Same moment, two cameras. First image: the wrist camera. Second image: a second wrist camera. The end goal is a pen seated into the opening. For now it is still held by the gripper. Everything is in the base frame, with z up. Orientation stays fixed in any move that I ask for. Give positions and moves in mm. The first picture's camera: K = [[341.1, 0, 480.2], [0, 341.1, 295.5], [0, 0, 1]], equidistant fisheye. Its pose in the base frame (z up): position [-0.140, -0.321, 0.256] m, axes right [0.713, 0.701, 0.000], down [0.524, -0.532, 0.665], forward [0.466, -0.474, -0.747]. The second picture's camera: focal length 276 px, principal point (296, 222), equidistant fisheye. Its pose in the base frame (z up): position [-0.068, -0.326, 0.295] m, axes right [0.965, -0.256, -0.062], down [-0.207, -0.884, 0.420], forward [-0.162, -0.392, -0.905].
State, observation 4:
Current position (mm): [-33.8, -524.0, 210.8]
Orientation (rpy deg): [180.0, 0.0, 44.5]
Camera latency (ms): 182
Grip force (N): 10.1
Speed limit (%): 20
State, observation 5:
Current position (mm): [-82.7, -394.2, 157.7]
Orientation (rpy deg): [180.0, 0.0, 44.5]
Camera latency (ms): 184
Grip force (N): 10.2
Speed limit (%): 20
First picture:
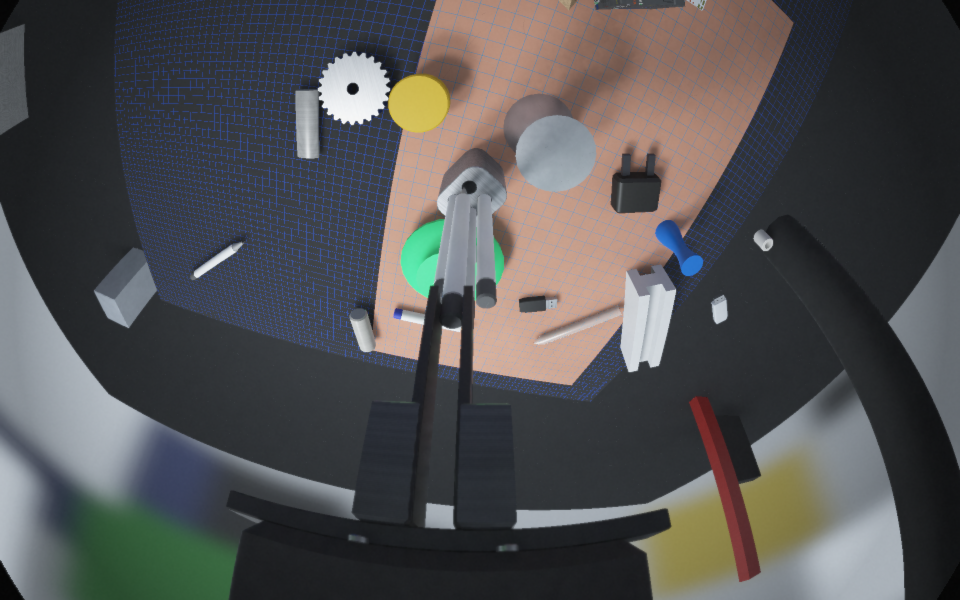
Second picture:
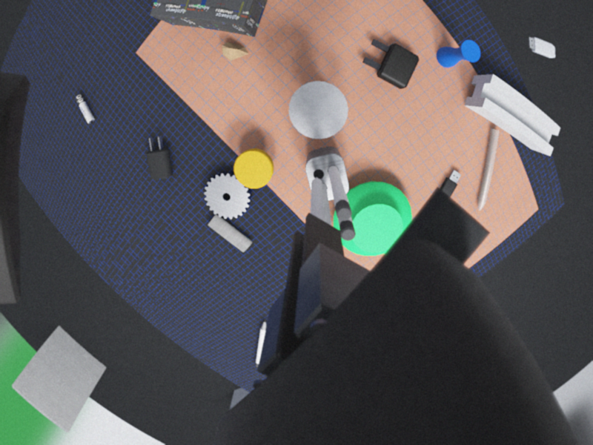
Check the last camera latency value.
184 ms
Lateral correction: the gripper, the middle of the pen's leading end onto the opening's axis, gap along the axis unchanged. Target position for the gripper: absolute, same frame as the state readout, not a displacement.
[-80.2, -391.9, 157.7]
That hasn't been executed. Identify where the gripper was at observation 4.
[-33.8, -524.0, 210.8]
